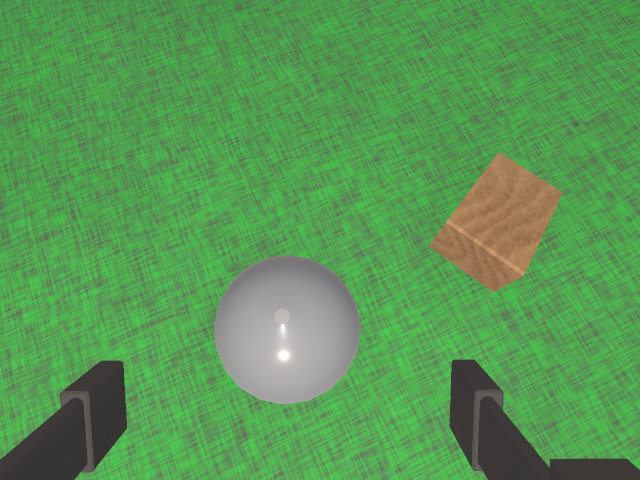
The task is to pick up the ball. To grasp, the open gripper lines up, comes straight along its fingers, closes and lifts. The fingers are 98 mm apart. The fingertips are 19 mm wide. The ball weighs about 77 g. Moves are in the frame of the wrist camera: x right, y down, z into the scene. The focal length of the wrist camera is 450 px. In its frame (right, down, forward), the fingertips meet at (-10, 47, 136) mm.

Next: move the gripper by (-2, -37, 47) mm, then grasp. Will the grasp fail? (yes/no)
yes

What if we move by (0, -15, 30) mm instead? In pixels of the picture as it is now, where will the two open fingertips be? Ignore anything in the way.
(160, 325) and (426, 324)

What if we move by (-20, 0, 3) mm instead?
(64, 391) and (381, 390)

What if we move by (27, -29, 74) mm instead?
(252, 278) and (462, 277)
